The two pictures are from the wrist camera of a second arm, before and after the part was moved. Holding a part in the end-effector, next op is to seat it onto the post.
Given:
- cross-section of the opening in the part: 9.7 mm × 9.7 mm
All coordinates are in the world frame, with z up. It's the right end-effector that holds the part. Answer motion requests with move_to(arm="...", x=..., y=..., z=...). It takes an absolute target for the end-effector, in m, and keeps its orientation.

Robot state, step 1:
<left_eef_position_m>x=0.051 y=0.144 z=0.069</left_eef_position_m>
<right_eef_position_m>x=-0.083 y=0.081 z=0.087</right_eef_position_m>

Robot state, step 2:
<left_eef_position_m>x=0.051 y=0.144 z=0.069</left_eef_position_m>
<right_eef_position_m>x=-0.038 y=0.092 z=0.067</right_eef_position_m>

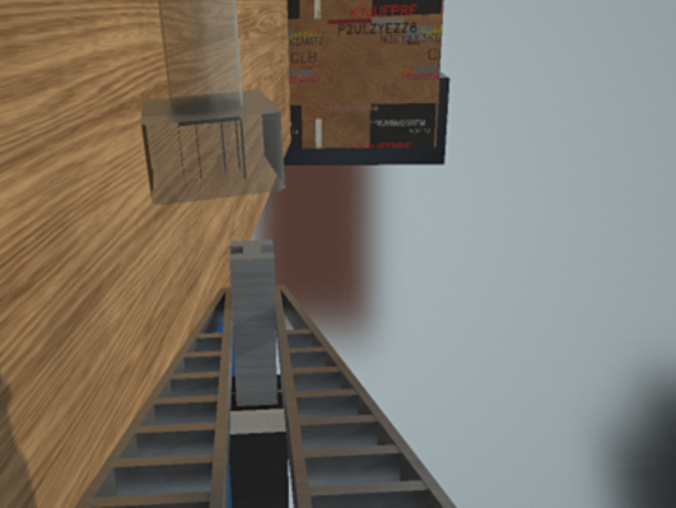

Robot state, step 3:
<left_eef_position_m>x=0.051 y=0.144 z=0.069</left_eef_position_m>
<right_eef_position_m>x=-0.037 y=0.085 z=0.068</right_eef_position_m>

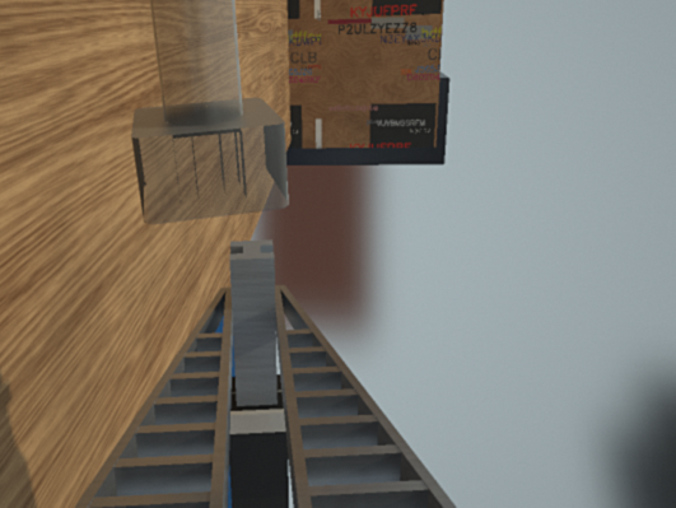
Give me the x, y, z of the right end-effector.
x=-0.037 y=0.085 z=0.068

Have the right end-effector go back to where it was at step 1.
move_to(arm="right", x=-0.083, y=0.081, z=0.087)

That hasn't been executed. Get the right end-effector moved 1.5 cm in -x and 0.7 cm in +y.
move_to(arm="right", x=-0.052, y=0.092, z=0.068)
